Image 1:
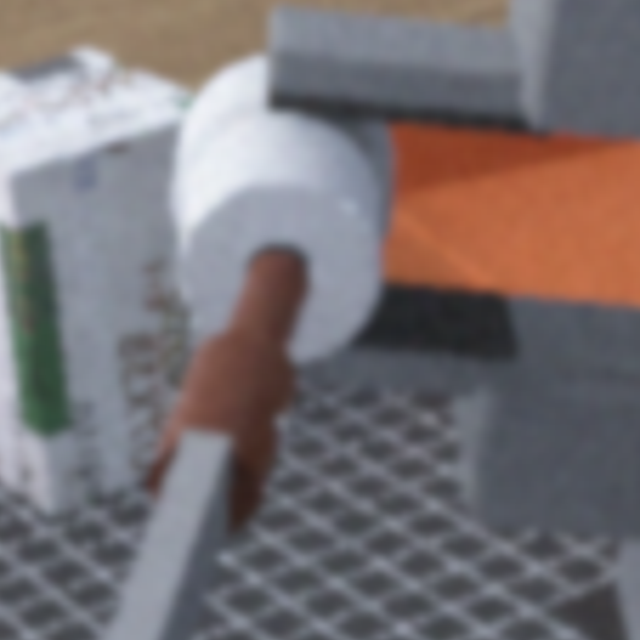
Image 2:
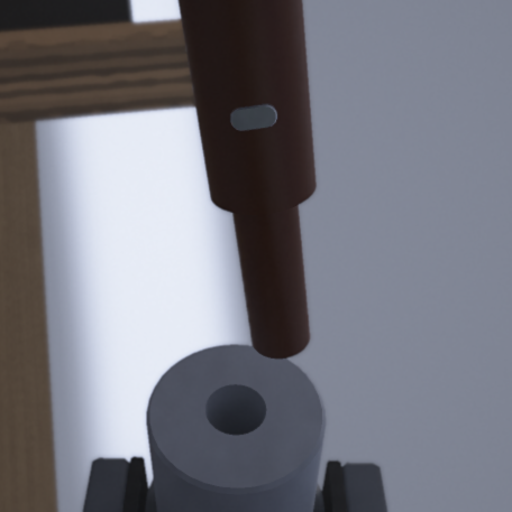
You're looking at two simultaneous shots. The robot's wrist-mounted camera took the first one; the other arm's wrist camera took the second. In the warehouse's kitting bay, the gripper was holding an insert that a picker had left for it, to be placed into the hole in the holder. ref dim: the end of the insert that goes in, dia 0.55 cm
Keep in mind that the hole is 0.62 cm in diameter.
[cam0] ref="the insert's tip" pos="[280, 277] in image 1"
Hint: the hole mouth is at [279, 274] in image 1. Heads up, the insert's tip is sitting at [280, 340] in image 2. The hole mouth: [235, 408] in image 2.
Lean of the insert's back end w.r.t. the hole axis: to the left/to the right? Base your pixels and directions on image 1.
Left
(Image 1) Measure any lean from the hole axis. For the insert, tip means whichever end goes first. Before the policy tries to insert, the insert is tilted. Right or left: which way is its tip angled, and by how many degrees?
Right, 8 degrees
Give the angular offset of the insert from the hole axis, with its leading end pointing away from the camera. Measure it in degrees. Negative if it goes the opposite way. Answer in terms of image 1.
-7
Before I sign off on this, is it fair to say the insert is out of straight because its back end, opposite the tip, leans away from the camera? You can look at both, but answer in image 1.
Yes
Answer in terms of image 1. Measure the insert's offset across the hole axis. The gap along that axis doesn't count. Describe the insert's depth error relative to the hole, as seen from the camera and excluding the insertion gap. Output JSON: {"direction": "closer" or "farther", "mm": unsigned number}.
{"direction": "closer", "mm": 4.1}
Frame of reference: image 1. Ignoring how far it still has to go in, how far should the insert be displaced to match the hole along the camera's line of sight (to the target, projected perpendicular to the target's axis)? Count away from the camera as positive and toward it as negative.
+4.1 mm
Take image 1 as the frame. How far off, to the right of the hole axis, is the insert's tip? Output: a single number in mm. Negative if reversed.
0.1
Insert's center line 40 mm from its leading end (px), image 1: [181, 552]
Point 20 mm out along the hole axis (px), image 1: [273, 369]
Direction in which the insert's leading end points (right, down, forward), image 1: [0.14, -0.54, 0.83]
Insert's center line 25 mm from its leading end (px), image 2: [249, 77]
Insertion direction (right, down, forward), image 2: [0.01, 0.79, 0.62]
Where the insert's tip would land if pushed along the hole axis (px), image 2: [276, 408]
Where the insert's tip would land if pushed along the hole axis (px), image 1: [283, 232]
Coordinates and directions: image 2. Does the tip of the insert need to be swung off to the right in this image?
No.
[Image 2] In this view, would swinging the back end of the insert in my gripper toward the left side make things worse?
Yes
